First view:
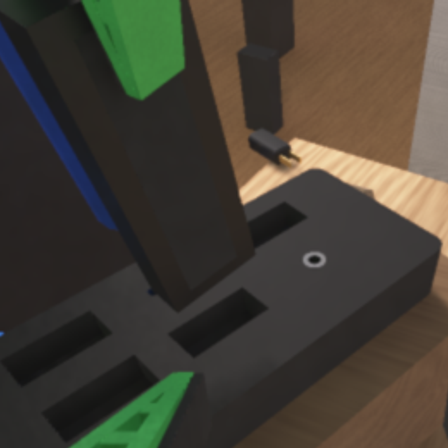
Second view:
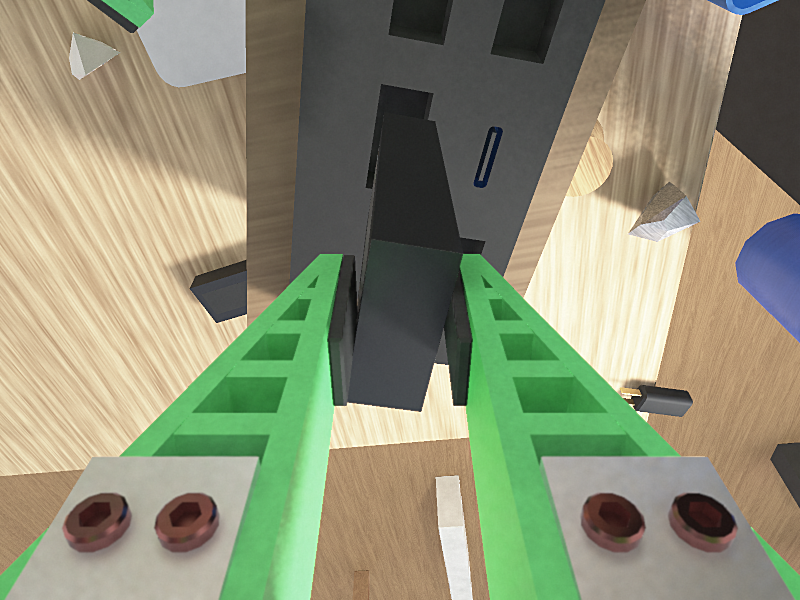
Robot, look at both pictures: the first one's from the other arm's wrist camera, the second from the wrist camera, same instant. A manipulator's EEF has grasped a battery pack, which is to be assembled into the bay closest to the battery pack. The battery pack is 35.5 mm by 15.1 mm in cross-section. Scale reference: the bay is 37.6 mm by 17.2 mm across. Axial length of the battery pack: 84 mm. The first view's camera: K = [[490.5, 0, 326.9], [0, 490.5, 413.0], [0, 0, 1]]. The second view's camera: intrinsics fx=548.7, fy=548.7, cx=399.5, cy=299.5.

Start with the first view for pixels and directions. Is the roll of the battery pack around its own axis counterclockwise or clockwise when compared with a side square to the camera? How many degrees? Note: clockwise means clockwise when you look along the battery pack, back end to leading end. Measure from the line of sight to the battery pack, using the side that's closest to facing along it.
counterclockwise, 22 degrees
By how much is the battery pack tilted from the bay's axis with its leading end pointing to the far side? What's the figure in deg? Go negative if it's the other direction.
4
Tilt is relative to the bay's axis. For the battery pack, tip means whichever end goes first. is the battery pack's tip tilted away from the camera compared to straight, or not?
yes
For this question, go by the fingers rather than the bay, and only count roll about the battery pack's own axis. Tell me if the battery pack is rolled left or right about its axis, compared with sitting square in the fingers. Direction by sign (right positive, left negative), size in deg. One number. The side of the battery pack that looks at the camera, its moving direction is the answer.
-10
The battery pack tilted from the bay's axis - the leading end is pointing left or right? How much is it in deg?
right, 6 degrees
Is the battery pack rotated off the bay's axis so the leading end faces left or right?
right
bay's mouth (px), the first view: [219, 320]
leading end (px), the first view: [204, 272]
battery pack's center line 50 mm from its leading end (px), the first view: [150, 138]
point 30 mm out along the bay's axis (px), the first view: [204, 260]
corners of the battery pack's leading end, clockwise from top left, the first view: [152, 290], [229, 234], [256, 255], [177, 313]
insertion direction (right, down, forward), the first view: [-0.01, 0.54, 0.84]
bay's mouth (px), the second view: [397, 143]
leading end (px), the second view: [399, 174]
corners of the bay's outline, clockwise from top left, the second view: [381, 83], [433, 93], [412, 195], [365, 187]
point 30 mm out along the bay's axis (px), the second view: [397, 184]
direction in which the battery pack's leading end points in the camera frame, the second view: [0.00, -0.53, 0.85]
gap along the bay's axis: 24.6 mm
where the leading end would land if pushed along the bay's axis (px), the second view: [399, 141]
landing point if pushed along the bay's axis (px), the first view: [217, 321]
